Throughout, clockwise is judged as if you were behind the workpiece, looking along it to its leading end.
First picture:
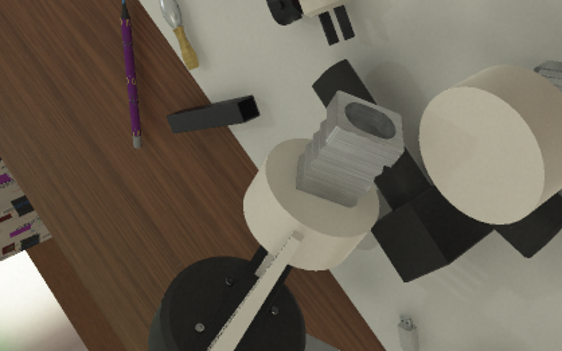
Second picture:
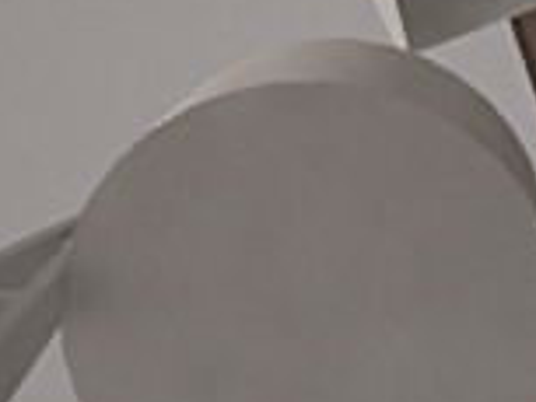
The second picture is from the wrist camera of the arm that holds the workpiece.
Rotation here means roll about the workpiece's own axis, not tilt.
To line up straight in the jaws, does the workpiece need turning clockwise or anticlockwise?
Anticlockwise
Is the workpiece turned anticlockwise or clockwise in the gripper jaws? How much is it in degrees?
21 degrees clockwise
